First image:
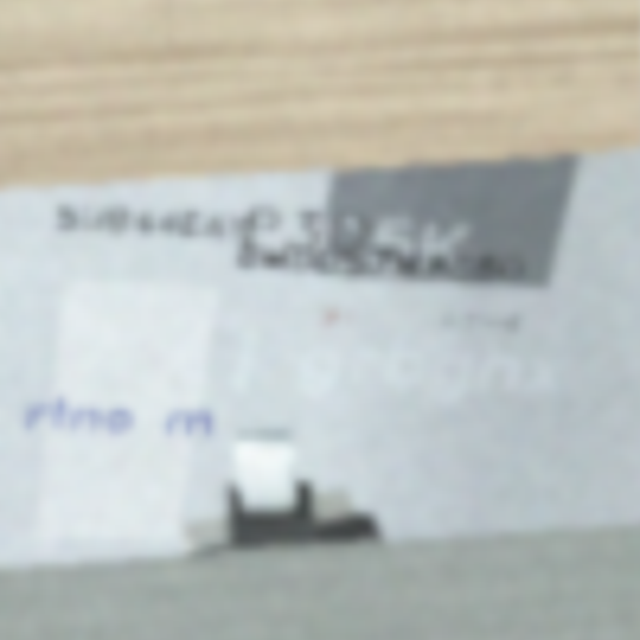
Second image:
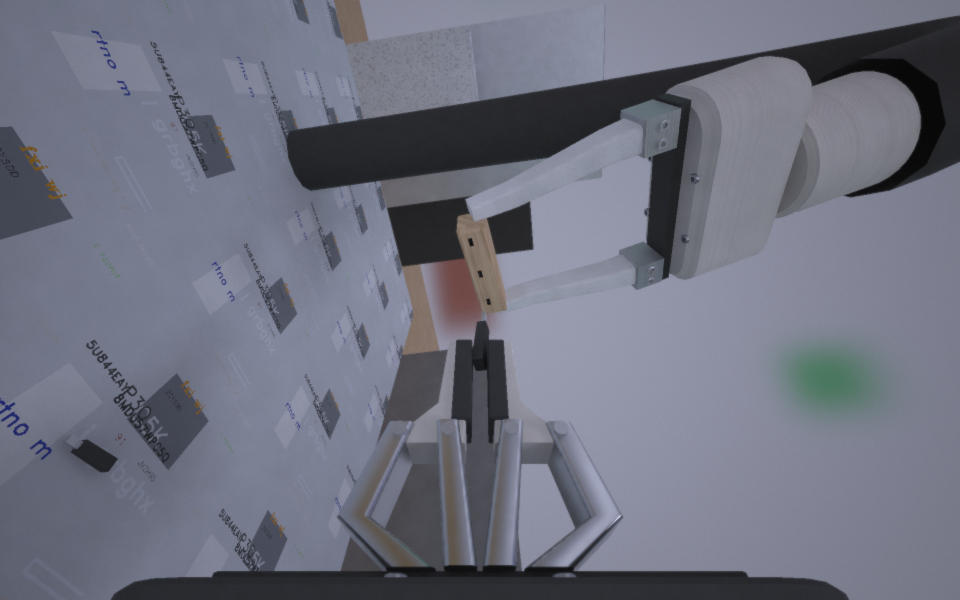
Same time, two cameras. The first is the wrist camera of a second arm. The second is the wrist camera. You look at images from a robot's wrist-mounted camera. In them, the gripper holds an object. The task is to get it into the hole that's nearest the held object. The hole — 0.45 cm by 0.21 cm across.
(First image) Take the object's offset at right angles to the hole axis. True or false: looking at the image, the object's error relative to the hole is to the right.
True
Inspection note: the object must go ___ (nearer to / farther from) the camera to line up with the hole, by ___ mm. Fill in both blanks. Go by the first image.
Farther from, 2 mm
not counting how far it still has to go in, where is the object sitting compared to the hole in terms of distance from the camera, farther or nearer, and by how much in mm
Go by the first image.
nearer, 2 mm
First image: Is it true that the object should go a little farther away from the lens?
Yes
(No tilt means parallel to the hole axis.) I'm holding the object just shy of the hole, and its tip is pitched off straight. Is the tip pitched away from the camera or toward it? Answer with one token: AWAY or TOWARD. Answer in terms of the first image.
TOWARD
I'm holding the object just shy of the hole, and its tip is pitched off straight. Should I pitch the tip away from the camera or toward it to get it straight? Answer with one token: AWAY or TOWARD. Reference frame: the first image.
AWAY
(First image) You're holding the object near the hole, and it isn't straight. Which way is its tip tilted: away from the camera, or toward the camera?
toward
